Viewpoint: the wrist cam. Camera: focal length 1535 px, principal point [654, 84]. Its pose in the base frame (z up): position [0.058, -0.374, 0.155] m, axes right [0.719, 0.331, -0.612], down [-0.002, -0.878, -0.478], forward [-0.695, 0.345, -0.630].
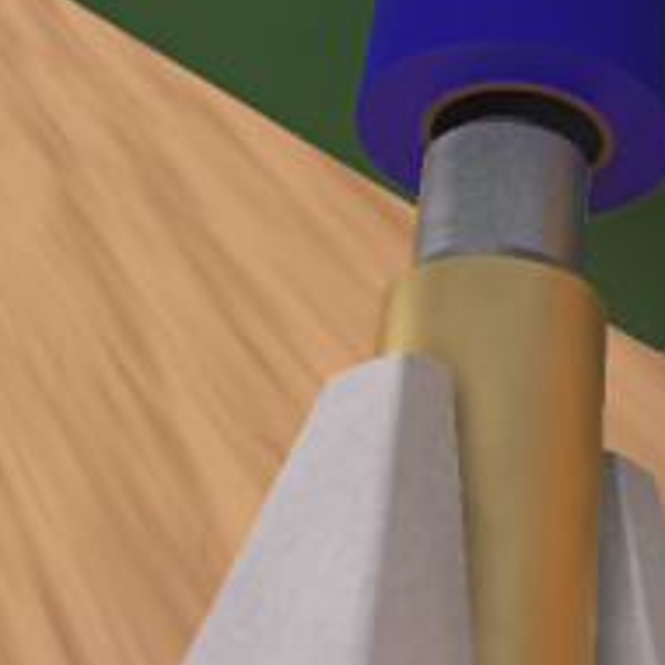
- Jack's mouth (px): [517, 138]
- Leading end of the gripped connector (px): [508, 148]
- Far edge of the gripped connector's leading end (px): [505, 178]
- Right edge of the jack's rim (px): [602, 147]
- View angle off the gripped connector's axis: 57°
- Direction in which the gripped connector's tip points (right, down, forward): [0.02, -0.81, 0.58]
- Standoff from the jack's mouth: 1.3 mm
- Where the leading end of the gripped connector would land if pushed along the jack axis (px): [510, 133]

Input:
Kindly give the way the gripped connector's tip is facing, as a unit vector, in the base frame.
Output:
[-0.39, 0.92, 0.01]

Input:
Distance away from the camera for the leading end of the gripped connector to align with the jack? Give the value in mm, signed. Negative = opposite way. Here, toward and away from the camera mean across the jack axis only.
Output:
+0.6

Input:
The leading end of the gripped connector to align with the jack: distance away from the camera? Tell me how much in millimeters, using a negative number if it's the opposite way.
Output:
+0.6

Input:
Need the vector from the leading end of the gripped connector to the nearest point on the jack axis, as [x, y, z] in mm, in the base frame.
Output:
[0.0, 0.0, -0.8]

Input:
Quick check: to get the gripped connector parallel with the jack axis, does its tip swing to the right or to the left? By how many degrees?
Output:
Right, 1°
